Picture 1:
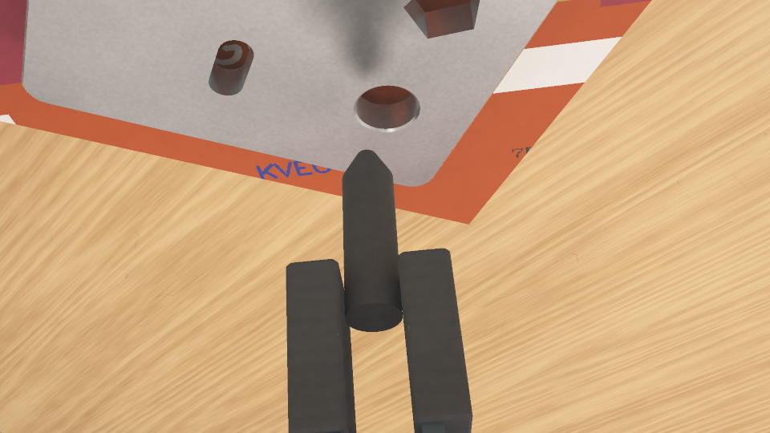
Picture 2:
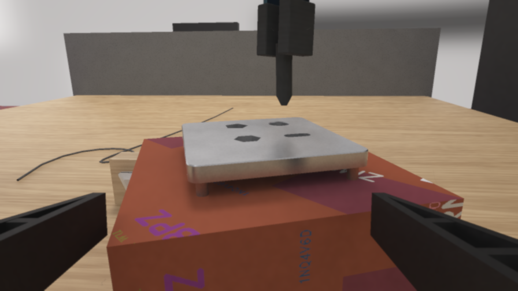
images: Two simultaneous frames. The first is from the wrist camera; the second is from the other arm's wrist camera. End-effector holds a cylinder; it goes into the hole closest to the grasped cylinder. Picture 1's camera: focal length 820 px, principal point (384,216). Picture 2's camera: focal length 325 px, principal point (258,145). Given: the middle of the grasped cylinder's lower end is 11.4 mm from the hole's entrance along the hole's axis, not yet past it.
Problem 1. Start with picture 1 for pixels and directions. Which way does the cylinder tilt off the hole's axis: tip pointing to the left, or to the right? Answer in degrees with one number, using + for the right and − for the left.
-1
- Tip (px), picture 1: (366,156)
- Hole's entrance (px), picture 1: (386,109)
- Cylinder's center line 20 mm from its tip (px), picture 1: (370,245)
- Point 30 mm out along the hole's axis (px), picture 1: (392,237)
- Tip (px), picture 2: (284,105)
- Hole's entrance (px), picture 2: (279,123)
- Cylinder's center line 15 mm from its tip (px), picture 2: (284,78)
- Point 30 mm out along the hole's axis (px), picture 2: (279,72)
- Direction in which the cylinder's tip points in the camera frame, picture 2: [0.02, 0.97, 0.26]
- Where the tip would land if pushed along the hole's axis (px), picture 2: (283,124)
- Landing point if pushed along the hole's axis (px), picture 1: (365,111)
